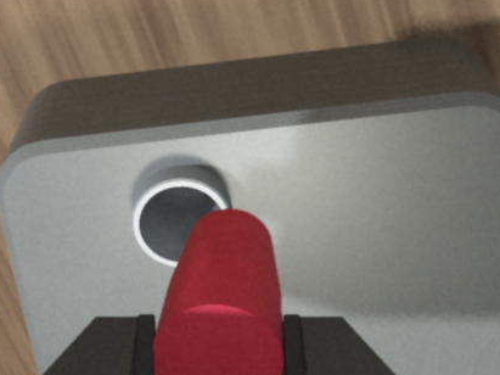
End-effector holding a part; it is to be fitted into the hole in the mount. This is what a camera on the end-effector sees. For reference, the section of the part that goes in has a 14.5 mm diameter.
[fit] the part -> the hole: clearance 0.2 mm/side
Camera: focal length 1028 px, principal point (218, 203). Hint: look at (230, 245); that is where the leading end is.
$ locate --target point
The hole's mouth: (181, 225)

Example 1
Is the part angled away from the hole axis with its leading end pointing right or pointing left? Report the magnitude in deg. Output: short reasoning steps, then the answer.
Leading end at (230, 245)
20 mm back along its center line: (220, 329)
If it were straight, that would be at (232, 326)
The difference has a component of 11.3 px left
At about 8.29 px/mm, that's 11.3 / 8.29 = 1.4 mm
Its back end leans asin(1.4 / 20) = 4° that way, so its leading end points right
Answer: 4 deg right
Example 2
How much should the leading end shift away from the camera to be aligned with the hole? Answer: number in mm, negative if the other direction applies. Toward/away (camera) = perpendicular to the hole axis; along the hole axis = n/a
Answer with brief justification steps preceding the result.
Leading end at (230, 245), hole at (181, 225)
Gap along the axis ≈ 32.4 mm
Pushed straight in, it lands at (228, 150)
Its miss has a component of 75.8 px toward the camera
Scale that way ≈ 5.32 px/mm
Offset = 75.8 / 5.32 = 14.2 mm
Answer: +14.2
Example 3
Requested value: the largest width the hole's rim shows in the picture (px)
87
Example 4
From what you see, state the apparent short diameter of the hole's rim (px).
76
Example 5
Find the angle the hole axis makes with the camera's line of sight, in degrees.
28
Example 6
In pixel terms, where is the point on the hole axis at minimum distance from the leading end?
(174, 330)
